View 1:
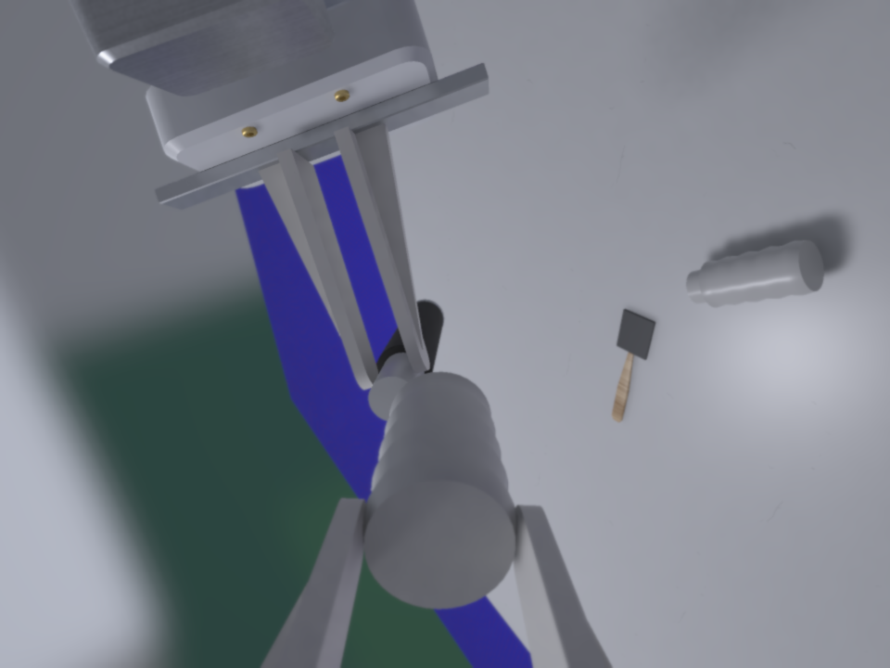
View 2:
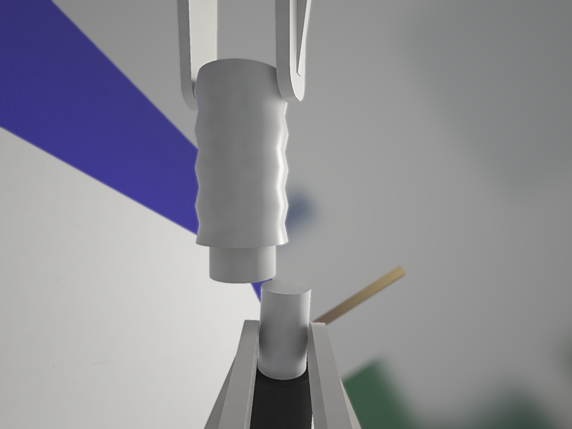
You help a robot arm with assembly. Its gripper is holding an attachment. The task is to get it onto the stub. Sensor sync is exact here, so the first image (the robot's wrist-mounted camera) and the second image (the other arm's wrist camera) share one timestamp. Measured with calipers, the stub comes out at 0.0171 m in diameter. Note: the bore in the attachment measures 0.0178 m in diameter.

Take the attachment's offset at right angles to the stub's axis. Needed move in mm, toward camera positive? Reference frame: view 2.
7 mm
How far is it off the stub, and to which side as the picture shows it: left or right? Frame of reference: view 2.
16 mm to the left
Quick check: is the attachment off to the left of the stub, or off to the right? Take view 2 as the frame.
It's off to the left.
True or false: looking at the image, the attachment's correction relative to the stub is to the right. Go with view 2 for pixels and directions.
True
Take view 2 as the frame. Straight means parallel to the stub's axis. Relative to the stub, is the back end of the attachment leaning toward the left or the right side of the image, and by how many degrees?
Toward the left side, 2.9 degrees
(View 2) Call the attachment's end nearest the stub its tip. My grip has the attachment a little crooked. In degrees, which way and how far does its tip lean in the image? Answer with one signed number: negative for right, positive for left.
-2.9°
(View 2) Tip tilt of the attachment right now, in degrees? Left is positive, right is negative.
-2.9°
